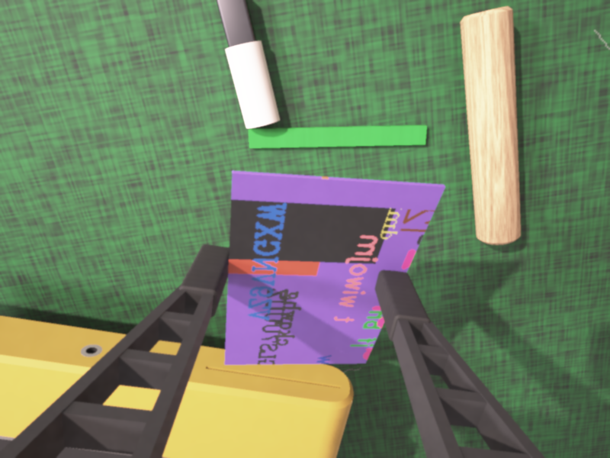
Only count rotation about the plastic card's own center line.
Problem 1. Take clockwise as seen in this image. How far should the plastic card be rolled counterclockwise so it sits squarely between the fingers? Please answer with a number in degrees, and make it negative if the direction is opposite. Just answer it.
-8
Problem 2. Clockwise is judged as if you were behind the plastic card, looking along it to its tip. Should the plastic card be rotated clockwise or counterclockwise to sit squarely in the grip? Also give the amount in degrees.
8° clockwise
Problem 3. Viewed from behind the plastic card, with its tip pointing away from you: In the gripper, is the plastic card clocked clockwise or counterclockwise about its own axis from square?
Counterclockwise
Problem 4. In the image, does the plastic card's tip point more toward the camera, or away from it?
Away
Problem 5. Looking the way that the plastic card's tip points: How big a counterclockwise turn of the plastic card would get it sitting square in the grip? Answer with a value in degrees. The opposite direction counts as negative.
-8
